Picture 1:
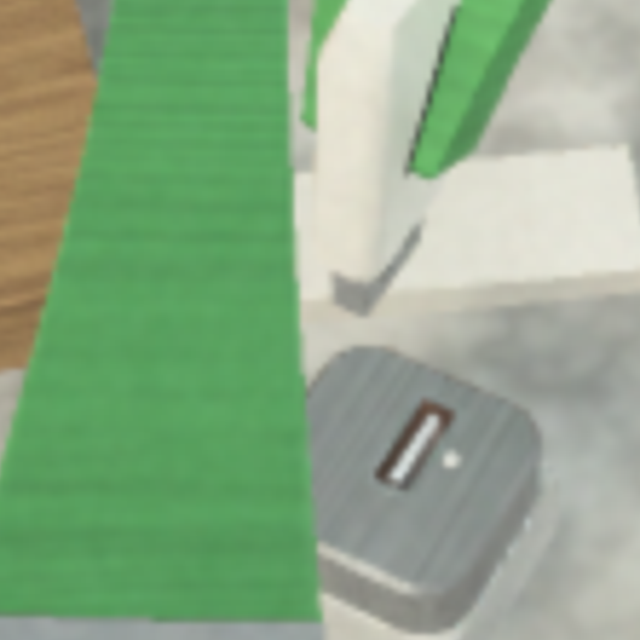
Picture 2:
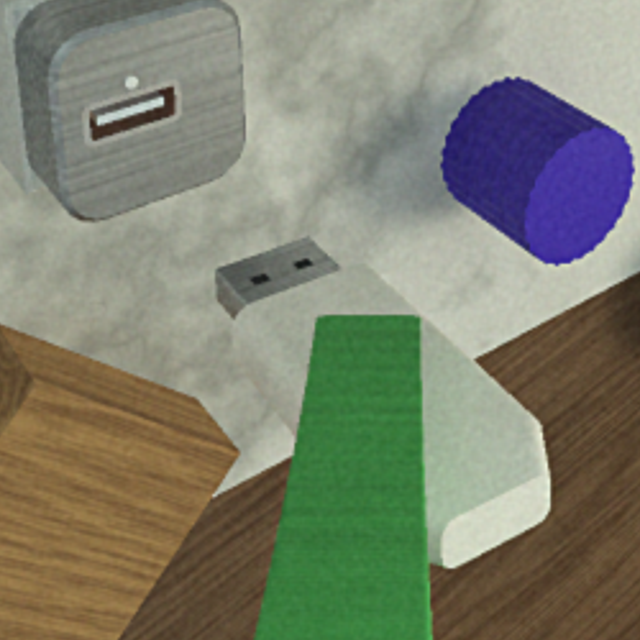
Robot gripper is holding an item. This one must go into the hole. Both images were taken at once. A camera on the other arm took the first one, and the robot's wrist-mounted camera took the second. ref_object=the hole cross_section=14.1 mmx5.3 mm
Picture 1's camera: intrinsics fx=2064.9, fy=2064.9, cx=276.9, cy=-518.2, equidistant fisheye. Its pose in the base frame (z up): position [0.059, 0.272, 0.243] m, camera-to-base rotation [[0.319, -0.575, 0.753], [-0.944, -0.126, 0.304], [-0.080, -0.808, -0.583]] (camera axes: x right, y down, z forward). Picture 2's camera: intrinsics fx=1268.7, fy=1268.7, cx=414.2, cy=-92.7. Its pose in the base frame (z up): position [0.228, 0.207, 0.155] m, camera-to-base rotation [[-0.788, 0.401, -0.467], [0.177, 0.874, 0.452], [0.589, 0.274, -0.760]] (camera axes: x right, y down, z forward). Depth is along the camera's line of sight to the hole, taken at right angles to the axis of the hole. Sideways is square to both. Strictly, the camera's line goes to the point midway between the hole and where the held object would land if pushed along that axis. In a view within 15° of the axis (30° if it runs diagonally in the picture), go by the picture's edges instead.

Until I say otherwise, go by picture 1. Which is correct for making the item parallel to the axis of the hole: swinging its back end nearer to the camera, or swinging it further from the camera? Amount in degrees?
Nearer, 2°
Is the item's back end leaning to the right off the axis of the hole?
Yes
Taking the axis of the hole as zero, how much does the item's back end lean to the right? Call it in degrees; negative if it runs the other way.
5
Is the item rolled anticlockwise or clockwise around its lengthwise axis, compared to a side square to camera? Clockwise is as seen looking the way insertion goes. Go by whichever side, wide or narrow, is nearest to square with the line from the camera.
Clockwise
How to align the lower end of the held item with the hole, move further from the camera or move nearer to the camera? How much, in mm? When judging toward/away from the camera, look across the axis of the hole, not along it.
Nearer, 2.8 mm
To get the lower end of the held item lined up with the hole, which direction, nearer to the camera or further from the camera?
Nearer
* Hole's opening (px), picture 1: (415, 444)
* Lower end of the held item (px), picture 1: (376, 271)
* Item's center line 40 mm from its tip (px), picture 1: (391, 59)
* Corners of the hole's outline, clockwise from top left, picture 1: (423, 397), (457, 412), (406, 493), (371, 477)
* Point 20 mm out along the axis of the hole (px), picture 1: (410, 374)
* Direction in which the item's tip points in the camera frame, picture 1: [-0.01, 0.83, 0.56]
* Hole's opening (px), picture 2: (133, 112)
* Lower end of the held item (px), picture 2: (263, 267)
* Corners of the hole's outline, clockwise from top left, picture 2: (88, 111), (173, 85), (176, 114), (91, 141)
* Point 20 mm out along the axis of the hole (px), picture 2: (192, 168)
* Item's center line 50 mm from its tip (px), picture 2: (482, 504)
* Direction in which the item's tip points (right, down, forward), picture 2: [-0.53, -0.23, 0.82]
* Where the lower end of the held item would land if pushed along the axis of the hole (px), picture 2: (131, 138)
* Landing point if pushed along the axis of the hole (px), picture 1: (389, 428)
